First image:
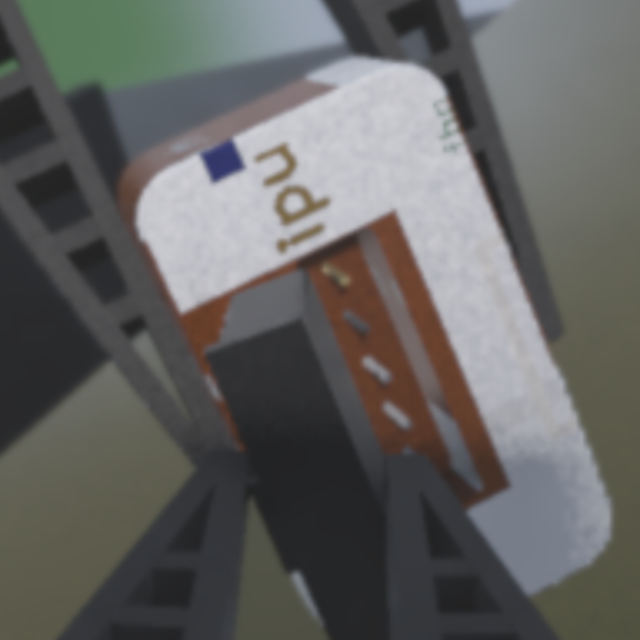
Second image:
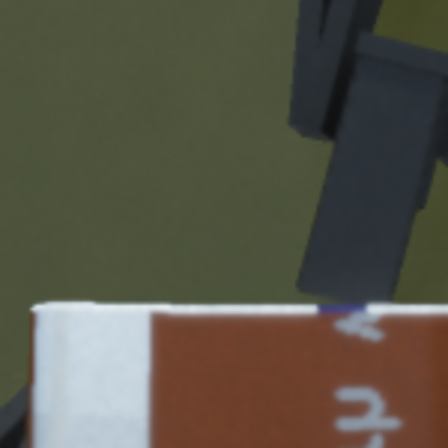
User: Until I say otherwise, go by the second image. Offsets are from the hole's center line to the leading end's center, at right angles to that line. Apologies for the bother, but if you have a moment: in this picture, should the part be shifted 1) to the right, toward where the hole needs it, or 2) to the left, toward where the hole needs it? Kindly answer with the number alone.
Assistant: 2

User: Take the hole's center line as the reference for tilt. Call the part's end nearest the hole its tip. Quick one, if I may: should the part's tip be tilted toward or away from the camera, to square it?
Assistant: Toward

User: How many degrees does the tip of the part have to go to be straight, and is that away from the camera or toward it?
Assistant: 4°, toward the camera

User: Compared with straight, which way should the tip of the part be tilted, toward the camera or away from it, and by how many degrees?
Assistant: Toward the camera, 4°

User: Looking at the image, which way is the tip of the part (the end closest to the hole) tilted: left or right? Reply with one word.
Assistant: left
